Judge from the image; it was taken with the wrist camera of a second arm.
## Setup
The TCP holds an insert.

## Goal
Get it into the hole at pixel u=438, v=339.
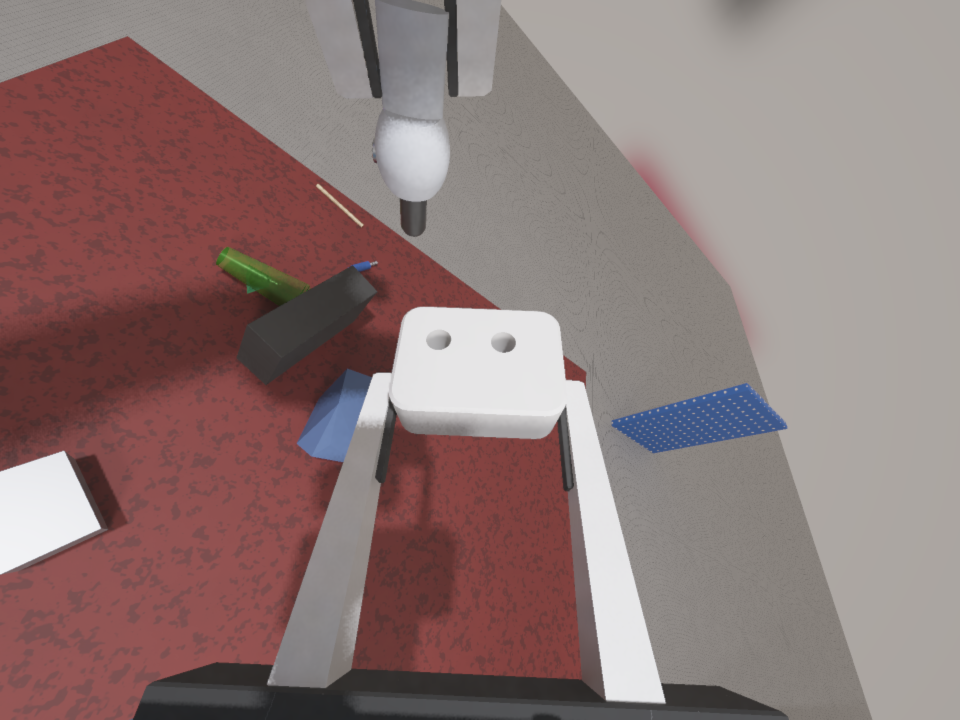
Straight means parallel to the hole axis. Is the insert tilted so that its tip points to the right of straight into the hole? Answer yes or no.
no
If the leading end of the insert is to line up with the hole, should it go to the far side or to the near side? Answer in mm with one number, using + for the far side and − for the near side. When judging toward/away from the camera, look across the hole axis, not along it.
-19.0
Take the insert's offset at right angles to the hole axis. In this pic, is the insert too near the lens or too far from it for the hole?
Too far
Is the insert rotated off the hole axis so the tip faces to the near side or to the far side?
far side
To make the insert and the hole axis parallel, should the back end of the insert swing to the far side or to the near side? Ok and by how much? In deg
3 deg to the far side
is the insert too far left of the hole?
yes
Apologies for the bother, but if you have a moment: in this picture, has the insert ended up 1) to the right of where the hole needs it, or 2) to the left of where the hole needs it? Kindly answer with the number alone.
2
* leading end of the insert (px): (413, 230)
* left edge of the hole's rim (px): (426, 341)
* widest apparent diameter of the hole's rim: 25 px
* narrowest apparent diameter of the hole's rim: 20 px
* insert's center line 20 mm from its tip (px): (413, 147)
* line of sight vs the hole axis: 36 deg
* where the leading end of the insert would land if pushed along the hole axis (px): (423, 289)
